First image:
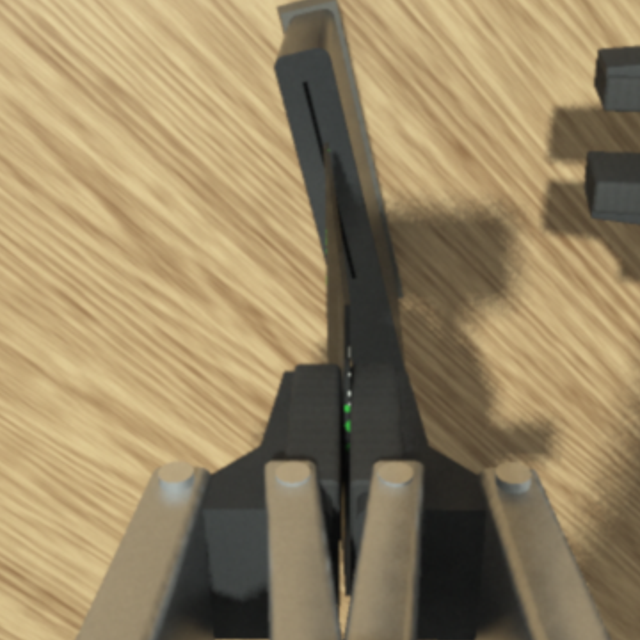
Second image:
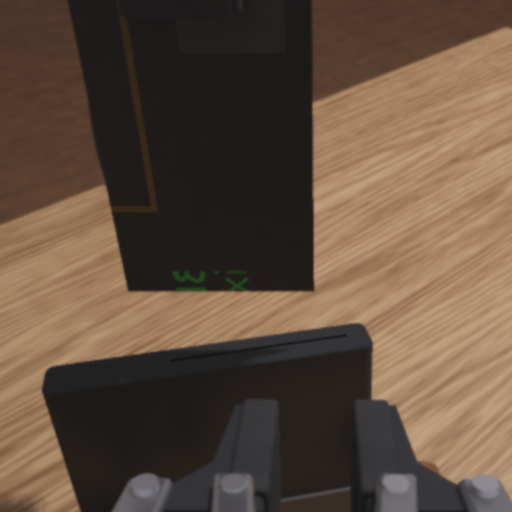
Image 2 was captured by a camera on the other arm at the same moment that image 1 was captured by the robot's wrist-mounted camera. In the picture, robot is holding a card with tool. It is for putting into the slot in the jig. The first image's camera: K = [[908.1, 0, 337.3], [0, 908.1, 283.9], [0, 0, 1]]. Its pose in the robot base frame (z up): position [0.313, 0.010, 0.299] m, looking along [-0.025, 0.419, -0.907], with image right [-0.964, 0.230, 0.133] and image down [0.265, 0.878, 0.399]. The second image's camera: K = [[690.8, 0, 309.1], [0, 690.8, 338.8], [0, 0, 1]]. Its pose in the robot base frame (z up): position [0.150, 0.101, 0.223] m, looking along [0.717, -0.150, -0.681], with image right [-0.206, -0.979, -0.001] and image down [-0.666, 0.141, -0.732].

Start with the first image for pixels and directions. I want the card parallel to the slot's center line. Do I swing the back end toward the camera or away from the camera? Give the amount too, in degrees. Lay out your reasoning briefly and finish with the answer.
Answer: Tip at [327, 251]
50 mm back along its center line: [337, 351]
If it were straight, that would be at [321, 356]
The difference has a component of 5.9 px toward the camera
At about 4.55 px/mm, that's 5.9 / 4.55 = 1.3 mm
Its back end leans asin(1.3 / 50) = 1° that way, so its tip points away from the camera
Answer: Away, 1°
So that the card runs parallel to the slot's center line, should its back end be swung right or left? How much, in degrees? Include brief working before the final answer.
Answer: Tip at [327, 251]
50 mm back along its center line: [337, 351]
If it were straight, that would be at [321, 356]
The difference has a component of 14.9 px right
At about 5.24 px/mm, that's 14.9 / 5.24 = 2.8 mm
Its back end leans asin(2.8 / 50) = 3° that way, so its tip points left
Answer: Left, 3°
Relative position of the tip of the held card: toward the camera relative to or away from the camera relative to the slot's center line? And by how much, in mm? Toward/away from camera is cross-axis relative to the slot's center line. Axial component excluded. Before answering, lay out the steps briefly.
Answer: The first image: tip at [327, 251], slot at [330, 185]
The second image: tip at [221, 291], slot at [259, 347]
Let g be the gap along the axis, d the offset away from the first image's camera, and s the offset to the right in the first image
s ≈ 0.2 mm
In the first image it looks 15.9 mm out along the axis: 0.33 g + 0.94 d = 15.9
In the second image it looks 17.3 mm out along the axis: 0.82 g + 0.11 d - 0.56 s = 17.3
Solving: g = 19.9 mm, d = 9.9 mm
Answer: Away, 9.9 mm
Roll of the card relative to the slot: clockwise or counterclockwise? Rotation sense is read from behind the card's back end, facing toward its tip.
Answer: Clockwise
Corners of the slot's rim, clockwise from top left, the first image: [303, 86], [308, 85], [355, 274], [351, 275]
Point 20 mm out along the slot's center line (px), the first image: [329, 213]
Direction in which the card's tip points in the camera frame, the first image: [-0.05, -0.41, 0.91]
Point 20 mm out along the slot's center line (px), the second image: [254, 291]
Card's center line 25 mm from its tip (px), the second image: [212, 213]
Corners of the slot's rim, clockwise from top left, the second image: [173, 359], [342, 334], [343, 336], [173, 361]
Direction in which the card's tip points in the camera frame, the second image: [0.01, 0.79, 0.61]
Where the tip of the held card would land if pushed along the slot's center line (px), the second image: [227, 347]
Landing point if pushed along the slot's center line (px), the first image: [329, 220]
